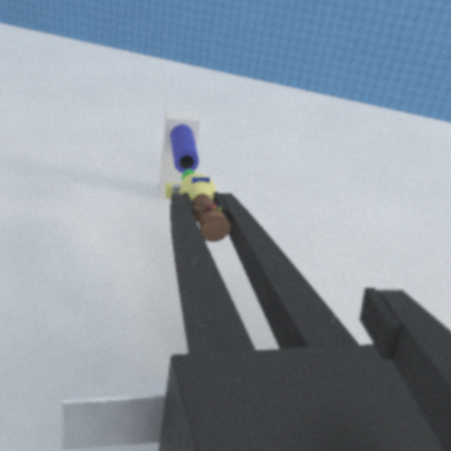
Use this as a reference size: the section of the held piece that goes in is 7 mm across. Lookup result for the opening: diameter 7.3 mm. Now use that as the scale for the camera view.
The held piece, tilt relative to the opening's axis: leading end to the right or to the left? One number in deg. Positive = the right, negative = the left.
-8
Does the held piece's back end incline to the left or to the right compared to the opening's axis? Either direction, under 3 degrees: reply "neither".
right
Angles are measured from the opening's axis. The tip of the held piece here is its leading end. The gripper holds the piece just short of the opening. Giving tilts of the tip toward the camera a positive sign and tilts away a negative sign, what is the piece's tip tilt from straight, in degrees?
+2°
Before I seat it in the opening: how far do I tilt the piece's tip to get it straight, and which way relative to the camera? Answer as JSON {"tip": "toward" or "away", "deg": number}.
{"tip": "away", "deg": 2}
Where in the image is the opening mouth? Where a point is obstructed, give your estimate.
(186, 162)
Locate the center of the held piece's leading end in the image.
(188, 176)
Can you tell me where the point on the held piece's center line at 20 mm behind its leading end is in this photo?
(199, 197)
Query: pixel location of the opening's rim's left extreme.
(178, 163)
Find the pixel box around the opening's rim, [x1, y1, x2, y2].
[178, 155, 194, 169]
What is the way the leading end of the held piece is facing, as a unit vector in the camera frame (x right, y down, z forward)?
[-0.17, -0.60, 0.78]
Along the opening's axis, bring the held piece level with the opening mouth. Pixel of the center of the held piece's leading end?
(186, 165)
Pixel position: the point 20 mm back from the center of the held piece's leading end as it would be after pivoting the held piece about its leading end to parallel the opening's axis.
(192, 198)
